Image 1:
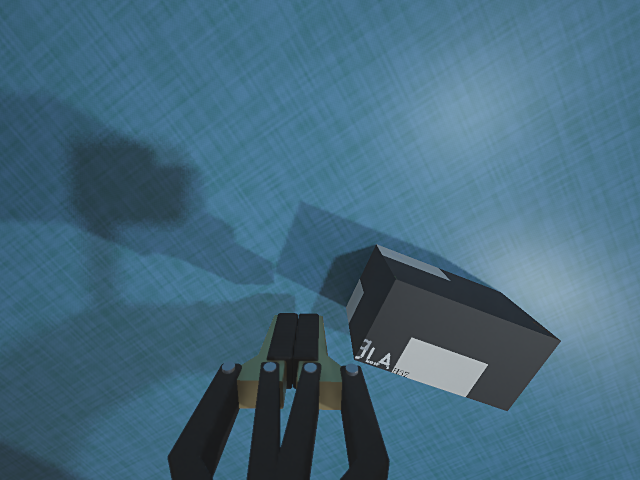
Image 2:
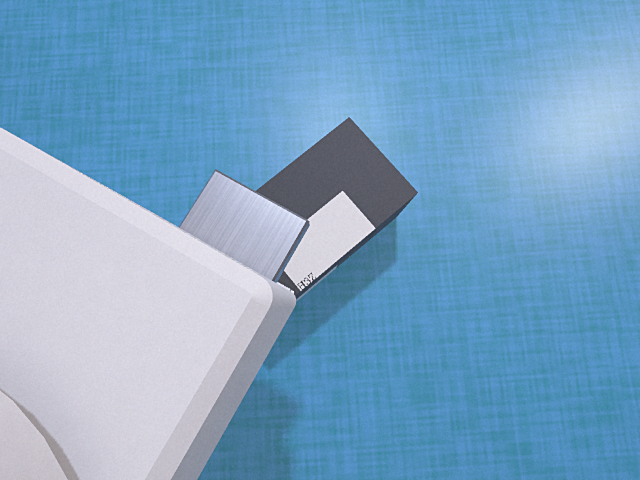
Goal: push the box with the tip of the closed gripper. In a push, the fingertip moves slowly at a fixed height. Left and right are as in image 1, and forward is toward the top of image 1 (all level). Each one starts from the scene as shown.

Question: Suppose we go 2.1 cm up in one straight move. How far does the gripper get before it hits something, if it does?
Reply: All the way

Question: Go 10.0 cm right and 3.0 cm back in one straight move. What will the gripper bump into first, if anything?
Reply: The box

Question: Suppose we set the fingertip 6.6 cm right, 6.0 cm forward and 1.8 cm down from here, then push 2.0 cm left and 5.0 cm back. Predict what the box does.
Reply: It slides, and turns counterclockwise by about 30° (seen from above).

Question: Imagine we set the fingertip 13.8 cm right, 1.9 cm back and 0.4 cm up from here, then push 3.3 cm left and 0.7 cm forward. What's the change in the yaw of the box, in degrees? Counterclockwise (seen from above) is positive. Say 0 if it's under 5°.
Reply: 0

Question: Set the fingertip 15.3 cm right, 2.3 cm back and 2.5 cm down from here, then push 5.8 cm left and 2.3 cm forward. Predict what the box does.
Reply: It slides, and turns counterclockwise by about 15° (seen from above).

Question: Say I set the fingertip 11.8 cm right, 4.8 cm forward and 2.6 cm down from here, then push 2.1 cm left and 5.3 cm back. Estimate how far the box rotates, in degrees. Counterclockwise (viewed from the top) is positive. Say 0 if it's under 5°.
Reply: -23

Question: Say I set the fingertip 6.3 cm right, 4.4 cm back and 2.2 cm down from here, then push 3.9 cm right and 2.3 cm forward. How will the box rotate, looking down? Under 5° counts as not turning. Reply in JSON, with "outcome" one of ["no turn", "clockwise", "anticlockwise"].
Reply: {"outcome": "anticlockwise"}

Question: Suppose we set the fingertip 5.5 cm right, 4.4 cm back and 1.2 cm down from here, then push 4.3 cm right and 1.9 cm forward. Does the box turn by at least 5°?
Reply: Yes.
